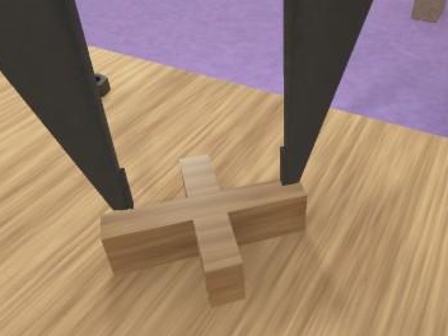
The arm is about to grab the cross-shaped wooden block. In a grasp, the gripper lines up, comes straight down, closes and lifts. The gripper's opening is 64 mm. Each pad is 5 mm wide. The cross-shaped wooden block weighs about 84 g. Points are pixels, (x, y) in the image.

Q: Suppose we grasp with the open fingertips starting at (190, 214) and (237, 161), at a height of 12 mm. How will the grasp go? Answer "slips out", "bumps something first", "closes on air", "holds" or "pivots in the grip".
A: bumps something first
